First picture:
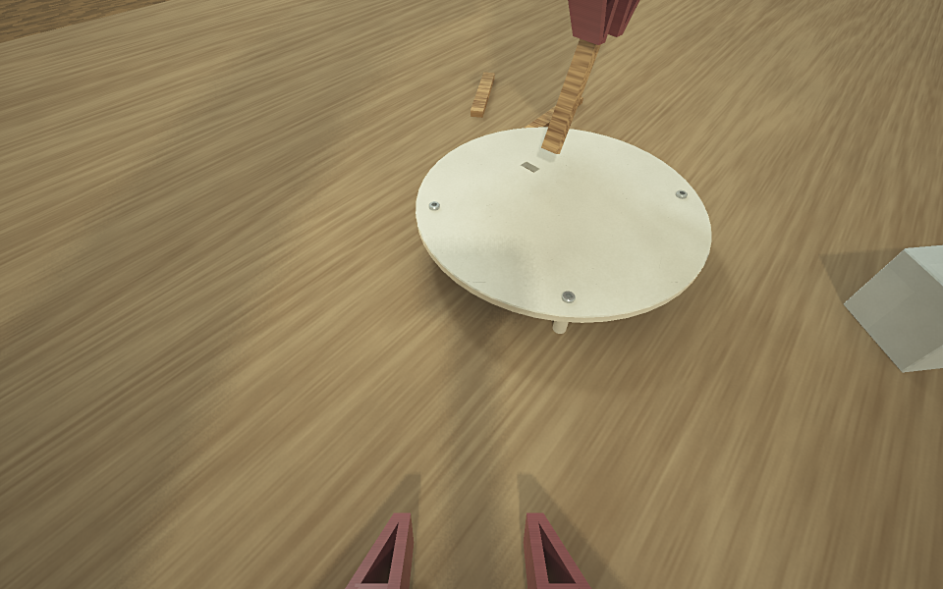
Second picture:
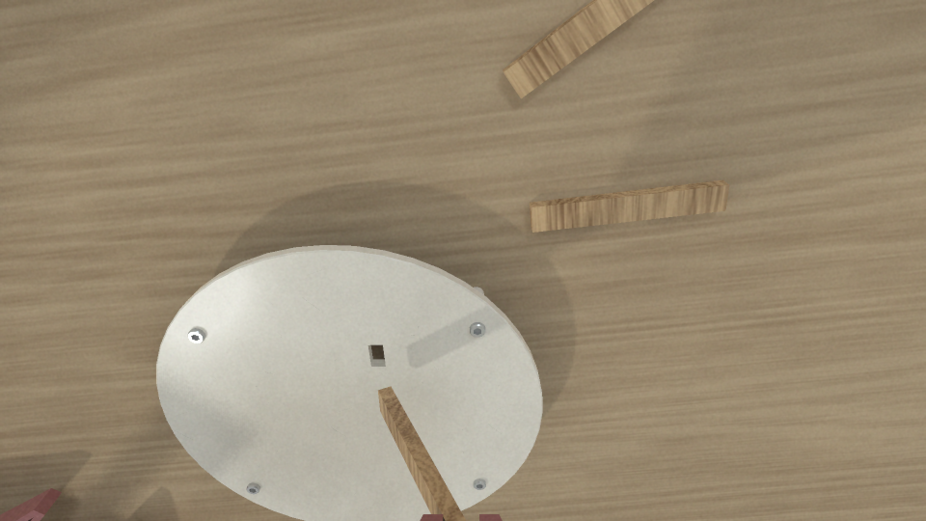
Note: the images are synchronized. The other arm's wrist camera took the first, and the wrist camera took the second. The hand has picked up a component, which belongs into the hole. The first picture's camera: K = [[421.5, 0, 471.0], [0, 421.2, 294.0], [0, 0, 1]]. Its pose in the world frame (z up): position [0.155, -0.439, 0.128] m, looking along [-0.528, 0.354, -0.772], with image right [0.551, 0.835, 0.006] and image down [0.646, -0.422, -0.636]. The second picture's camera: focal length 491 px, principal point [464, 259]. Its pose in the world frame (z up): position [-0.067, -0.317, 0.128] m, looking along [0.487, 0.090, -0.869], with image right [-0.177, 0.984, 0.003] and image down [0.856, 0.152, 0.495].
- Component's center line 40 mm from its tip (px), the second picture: [445, 511]
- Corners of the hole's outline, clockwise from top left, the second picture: [368, 345], [382, 344], [385, 366], [371, 366]
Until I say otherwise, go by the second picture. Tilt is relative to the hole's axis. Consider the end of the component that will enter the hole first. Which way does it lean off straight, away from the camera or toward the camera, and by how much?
Away from the camera, 11°
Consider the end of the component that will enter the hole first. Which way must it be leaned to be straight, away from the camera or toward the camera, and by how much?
Toward the camera, 11°
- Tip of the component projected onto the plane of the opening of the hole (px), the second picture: [390, 374]
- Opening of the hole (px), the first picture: [530, 166]
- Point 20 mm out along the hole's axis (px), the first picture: [535, 125]
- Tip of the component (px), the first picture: [550, 151]
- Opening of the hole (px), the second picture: [377, 355]
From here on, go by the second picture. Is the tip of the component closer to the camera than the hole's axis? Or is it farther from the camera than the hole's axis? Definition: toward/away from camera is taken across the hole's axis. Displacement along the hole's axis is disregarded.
Farther
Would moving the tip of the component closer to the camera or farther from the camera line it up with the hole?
Closer
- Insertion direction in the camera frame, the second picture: [0.00, -0.49, 0.87]
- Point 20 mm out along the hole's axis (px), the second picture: [365, 407]
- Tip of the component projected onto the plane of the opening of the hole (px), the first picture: [546, 170]
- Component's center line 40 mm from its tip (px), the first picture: [588, 47]
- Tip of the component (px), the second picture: [385, 398]
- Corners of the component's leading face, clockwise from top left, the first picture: [540, 147], [545, 148], [559, 154], [555, 153]
